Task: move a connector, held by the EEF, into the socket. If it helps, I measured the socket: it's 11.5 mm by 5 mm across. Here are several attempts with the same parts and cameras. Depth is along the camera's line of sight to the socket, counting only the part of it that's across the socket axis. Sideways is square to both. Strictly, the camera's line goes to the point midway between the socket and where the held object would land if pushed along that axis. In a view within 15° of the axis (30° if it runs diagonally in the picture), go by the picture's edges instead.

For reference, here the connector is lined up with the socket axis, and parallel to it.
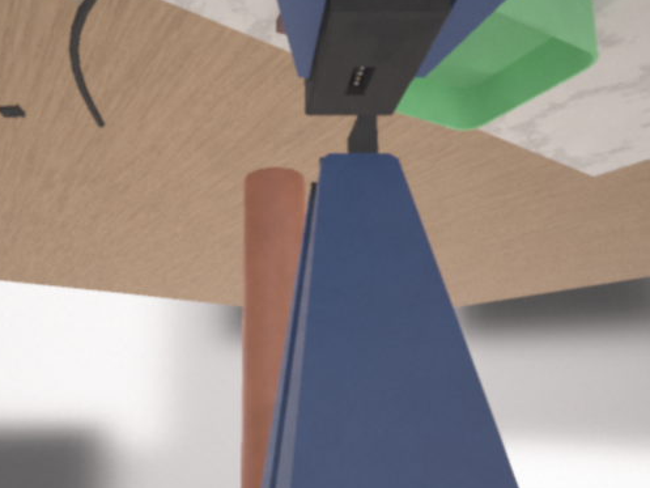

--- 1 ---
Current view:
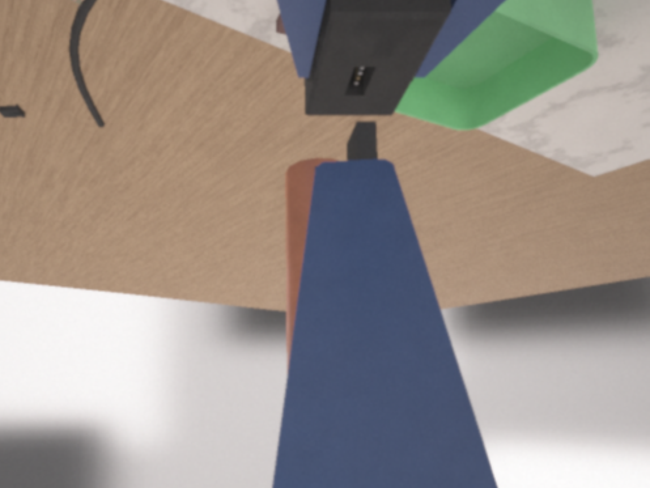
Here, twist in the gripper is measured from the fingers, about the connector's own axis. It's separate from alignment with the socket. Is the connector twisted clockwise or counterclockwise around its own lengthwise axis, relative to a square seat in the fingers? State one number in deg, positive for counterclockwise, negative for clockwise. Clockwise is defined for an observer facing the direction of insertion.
-6
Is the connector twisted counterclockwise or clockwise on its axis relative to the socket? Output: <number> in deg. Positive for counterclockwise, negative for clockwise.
0
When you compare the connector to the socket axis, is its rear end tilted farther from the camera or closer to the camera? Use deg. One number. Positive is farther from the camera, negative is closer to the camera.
0
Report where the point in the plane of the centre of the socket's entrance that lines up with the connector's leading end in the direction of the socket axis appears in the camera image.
(358, 81)
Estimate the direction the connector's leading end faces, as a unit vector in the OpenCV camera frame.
[0.00, -0.99, 0.16]

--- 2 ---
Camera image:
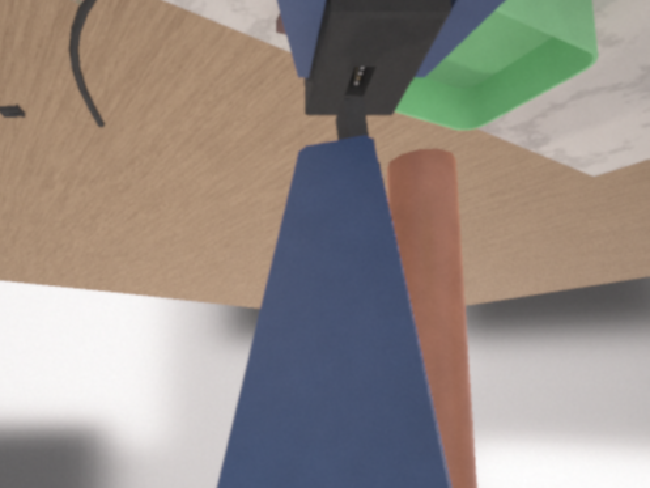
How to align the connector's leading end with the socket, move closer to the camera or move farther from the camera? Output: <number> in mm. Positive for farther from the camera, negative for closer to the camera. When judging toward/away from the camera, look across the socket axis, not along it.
2.1
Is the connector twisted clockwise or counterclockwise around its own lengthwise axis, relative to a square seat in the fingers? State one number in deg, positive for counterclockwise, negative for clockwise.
-20
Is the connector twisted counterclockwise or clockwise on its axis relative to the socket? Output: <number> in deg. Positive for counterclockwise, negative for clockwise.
1
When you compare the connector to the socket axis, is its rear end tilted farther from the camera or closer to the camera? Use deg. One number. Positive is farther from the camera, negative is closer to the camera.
7
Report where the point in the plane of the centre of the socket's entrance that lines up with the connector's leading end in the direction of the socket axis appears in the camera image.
(347, 78)
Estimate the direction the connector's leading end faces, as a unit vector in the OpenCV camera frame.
[-0.12, -0.99, 0.06]

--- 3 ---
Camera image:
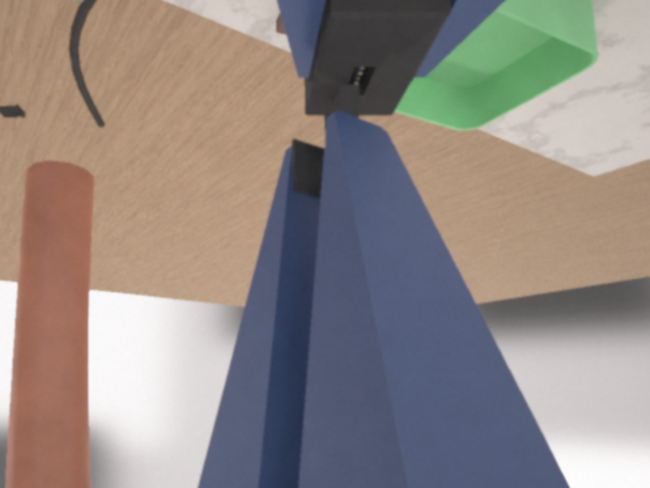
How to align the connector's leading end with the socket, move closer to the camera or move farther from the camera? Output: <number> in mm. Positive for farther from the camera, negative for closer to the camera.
-4.0
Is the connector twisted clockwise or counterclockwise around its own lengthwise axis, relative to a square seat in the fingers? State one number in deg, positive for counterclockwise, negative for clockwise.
31
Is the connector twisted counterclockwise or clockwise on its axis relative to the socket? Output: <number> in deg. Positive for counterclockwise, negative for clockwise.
1
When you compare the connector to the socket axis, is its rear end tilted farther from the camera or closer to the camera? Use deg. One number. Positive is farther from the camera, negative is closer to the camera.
4
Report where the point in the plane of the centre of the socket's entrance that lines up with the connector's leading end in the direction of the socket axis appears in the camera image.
(345, 92)
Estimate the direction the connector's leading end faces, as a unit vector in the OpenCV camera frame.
[0.02, -1.00, 0.08]

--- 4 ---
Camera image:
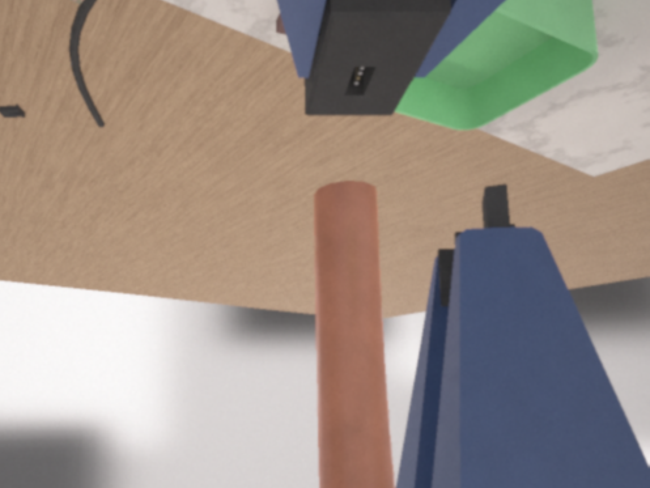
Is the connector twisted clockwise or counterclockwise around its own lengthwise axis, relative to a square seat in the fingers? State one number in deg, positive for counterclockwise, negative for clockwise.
16
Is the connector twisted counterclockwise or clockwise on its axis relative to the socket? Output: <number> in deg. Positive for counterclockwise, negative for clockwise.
22
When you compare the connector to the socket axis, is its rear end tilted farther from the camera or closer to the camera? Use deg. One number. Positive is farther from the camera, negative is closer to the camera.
0
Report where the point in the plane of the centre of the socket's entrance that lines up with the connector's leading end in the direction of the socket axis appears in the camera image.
(484, 79)
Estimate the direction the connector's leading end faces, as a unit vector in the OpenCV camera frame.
[0.00, -0.99, 0.16]

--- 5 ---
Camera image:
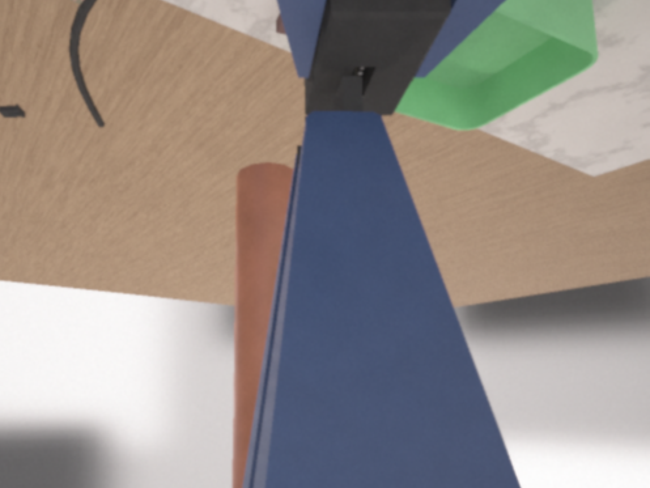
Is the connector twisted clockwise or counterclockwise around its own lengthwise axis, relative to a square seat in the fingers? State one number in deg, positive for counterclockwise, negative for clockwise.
0
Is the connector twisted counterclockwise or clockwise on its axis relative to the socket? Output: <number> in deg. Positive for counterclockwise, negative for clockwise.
-1
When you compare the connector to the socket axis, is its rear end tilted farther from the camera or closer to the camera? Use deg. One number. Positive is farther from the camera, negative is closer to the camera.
2
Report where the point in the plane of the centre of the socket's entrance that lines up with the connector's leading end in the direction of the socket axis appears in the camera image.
(346, 82)
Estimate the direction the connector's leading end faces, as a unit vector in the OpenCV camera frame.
[0.00, -0.99, 0.12]

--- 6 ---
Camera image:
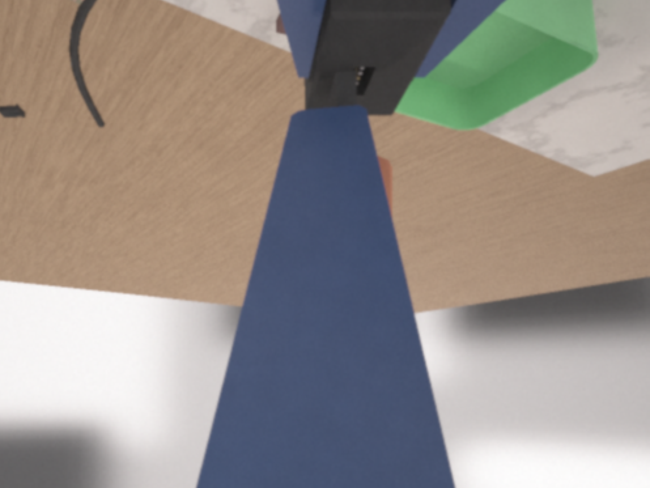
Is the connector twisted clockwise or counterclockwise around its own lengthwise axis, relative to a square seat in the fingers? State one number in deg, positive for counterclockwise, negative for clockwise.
-11
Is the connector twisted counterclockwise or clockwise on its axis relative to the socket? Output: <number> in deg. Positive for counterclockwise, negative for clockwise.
1
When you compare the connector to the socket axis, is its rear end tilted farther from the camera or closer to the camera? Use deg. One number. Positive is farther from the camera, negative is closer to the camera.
1
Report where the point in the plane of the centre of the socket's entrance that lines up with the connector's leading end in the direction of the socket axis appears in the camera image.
(341, 82)
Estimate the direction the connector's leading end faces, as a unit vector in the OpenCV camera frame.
[0.00, -0.99, 0.15]

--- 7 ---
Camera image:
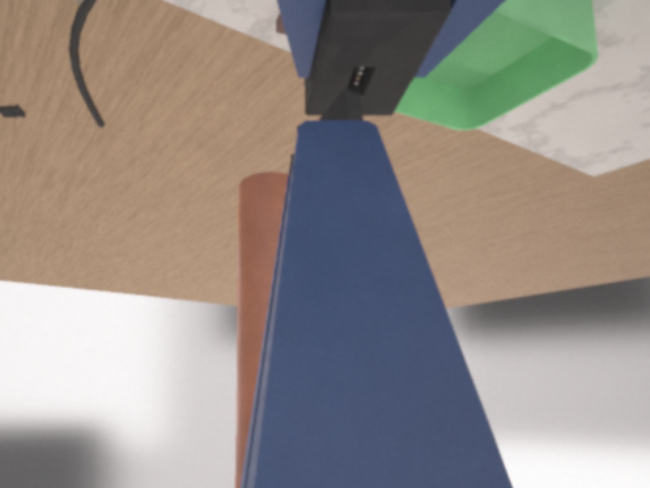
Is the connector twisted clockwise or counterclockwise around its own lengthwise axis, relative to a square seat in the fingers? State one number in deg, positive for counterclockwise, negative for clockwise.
-25
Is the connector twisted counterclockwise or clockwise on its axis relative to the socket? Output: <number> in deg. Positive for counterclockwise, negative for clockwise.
-25
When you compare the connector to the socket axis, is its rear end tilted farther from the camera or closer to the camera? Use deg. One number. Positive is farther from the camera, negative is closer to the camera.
-14
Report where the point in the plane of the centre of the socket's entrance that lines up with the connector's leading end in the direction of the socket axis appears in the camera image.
(337, 82)
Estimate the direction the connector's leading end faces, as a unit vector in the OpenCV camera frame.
[0.00, -0.92, 0.40]
